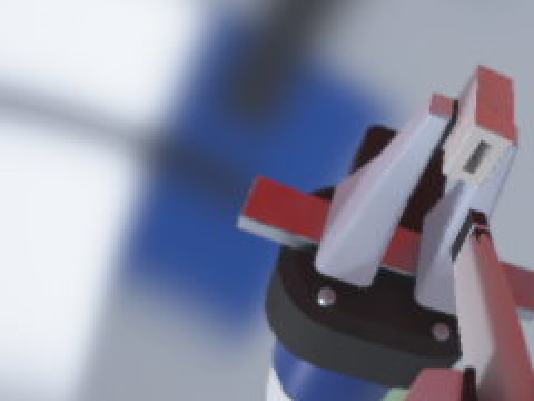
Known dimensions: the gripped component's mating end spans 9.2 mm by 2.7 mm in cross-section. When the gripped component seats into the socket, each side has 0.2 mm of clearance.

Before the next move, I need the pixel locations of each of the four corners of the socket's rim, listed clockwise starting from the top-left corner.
(481, 140), (493, 145), (473, 174), (461, 169)
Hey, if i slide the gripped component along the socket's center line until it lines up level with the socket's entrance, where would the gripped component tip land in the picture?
(473, 126)
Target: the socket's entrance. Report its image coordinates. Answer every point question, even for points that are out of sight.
(477, 157)
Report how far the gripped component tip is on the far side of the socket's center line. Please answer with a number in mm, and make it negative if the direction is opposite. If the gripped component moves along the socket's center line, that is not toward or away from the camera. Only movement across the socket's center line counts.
-8.6
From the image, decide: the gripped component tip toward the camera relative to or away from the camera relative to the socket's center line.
toward
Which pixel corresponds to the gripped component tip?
(467, 230)
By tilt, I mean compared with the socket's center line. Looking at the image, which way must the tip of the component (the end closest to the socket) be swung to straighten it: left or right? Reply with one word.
right
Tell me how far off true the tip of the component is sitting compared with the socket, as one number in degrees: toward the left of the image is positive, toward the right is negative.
9°
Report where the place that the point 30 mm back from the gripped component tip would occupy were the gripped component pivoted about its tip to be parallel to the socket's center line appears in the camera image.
(458, 386)
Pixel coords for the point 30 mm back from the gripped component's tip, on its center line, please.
(495, 360)
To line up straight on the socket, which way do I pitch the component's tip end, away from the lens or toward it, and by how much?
Toward the lens, 12°
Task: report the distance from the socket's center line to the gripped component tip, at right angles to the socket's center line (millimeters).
8.7 mm
